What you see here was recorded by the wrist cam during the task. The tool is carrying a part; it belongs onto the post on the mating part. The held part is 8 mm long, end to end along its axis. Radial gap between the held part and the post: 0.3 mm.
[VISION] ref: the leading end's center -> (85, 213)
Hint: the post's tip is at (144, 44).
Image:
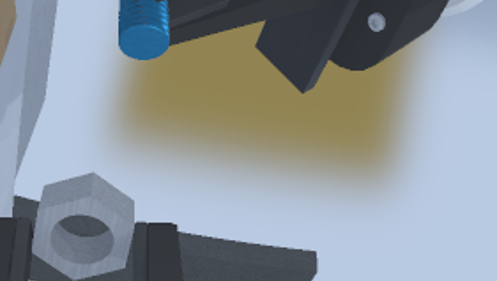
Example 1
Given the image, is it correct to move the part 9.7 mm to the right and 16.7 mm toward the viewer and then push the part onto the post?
Not yet. Tilt the part's tail end 27° away from the viewer, pivoting on its leading end. Then make that move, and push it straight on.
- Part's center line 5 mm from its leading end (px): (83, 228)
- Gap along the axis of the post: 27.6 mm
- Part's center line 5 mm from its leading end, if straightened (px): (84, 237)
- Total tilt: 27°
